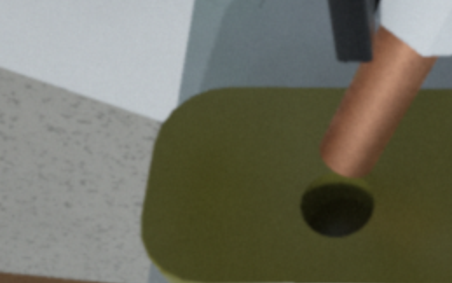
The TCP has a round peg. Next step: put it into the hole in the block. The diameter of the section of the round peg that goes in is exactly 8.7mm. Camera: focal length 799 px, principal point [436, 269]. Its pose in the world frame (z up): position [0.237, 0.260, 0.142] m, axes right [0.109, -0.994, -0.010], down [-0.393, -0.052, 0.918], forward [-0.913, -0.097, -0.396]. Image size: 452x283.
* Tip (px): [346, 155]
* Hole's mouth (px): [337, 204]
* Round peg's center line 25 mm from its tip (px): [415, 29]
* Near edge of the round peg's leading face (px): [353, 177]
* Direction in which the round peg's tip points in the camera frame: [-0.44, 0.56, 0.71]
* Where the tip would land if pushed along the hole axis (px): [350, 175]
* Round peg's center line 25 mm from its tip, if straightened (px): [326, 48]
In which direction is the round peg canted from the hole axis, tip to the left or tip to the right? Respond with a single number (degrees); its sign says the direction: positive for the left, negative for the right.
+28
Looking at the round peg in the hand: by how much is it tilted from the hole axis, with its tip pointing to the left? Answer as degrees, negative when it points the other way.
+28
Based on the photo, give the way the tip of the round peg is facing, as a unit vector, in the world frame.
[-0.91, 0.34, 0.23]
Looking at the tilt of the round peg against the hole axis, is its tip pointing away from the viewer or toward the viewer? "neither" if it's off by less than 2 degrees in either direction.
Toward
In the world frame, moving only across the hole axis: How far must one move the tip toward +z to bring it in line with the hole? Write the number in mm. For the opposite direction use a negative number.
+5.1
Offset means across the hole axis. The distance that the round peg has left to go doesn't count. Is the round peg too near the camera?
No
